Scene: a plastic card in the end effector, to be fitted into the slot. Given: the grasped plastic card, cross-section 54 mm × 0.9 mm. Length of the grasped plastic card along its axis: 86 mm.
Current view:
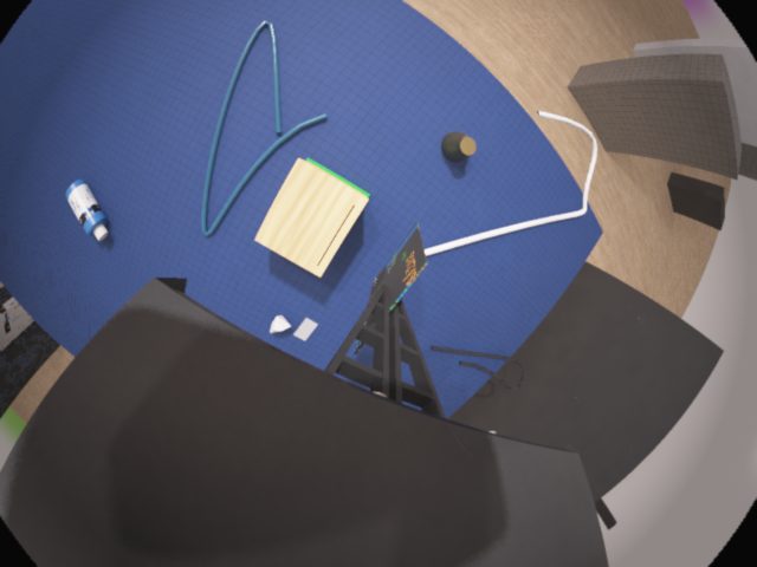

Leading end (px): x=394, y=252
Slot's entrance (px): x=335, y=236
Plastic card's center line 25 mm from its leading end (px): x=393, y=264
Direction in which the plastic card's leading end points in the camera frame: [0.11, -0.39, 0.92]
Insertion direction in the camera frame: [-0.07, -0.35, 0.93]
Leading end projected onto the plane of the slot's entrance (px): x=391, y=247
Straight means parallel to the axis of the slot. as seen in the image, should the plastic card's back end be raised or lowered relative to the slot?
it should be raised.
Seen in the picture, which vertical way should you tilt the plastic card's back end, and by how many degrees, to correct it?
Up, 2°
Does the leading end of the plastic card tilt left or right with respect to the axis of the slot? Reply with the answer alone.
Right
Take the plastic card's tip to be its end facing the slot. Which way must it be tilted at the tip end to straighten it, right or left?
left
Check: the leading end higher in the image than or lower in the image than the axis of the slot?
Lower
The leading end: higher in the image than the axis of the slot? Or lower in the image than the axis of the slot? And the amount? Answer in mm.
9.4 mm lower
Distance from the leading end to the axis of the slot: 43.2 mm
